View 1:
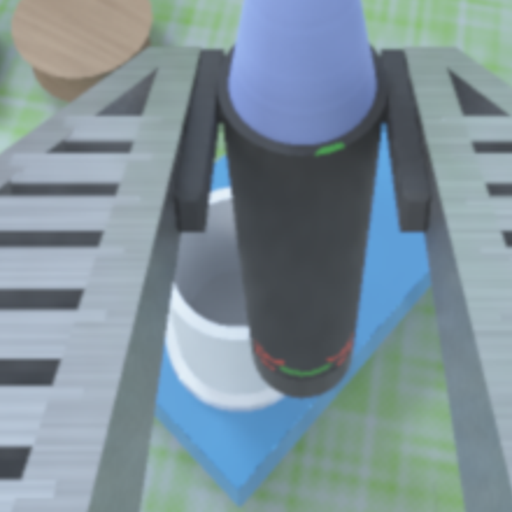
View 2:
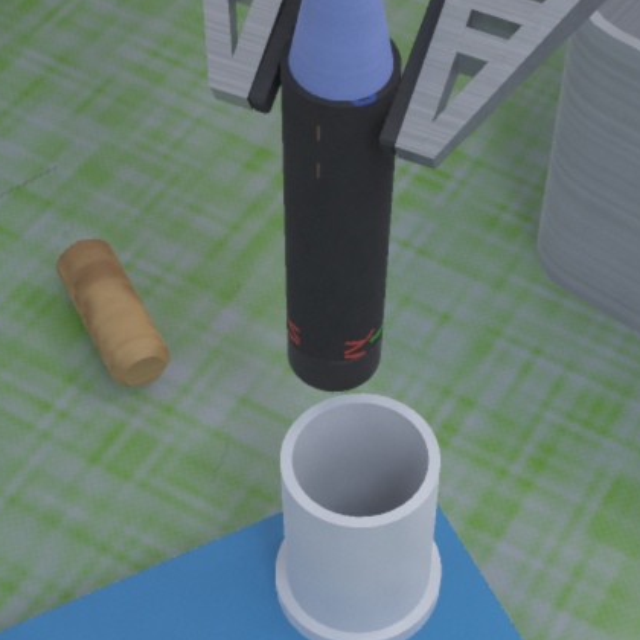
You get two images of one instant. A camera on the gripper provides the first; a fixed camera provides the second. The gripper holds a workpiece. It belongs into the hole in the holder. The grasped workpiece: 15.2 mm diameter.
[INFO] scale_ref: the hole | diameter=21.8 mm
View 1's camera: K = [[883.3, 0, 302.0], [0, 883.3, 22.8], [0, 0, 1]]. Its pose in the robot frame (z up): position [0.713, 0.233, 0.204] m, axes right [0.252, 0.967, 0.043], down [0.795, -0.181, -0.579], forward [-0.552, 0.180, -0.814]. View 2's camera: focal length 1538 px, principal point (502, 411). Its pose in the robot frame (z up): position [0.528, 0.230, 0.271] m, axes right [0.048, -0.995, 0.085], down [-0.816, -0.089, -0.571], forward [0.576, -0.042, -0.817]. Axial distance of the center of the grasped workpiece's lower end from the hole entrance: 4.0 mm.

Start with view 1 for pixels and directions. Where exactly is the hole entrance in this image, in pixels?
(238, 259)

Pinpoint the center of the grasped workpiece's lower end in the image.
(302, 347)

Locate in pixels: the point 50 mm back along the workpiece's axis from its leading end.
(302, 183)

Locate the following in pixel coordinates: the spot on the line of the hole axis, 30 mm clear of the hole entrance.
(235, 178)

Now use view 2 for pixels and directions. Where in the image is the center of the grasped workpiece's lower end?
(334, 355)

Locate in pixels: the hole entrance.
(360, 458)

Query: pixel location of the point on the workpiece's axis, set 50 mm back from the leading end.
(338, 157)

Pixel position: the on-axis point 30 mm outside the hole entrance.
(362, 344)

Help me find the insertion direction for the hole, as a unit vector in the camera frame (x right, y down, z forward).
[-0.08, 0.57, 0.82]

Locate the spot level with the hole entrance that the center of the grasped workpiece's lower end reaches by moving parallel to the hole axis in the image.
(334, 369)

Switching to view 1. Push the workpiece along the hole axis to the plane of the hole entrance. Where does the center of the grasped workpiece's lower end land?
(301, 354)

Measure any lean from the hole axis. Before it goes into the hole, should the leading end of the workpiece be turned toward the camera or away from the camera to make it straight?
away

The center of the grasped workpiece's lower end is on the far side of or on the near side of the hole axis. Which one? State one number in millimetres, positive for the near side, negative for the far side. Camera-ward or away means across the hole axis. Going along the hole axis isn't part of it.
14.7

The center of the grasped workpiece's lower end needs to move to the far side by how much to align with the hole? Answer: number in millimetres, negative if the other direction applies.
14.7

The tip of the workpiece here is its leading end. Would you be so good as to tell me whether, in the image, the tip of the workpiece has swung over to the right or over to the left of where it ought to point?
It has swung 3° over to the right.

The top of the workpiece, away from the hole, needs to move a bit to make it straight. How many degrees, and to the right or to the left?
3° to the right

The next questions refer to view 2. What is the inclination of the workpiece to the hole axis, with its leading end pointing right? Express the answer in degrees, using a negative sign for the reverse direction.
-1
